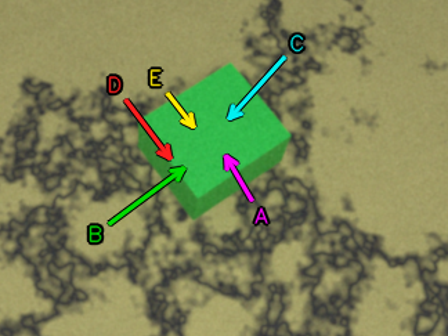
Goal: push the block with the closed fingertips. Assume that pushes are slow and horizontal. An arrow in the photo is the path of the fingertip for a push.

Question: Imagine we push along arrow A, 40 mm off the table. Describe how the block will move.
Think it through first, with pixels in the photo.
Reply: The push goes from [251, 199] to [226, 156].
In the photo, it goes mostly up.
The center of mass is at [212, 141]. Projected to the push's height, it's at [214, 130].
The push's line passes through the center of mass.
Pushing up, through the center of mass, slides it with almost no turn.
Answer: It slides along with almost no turn.
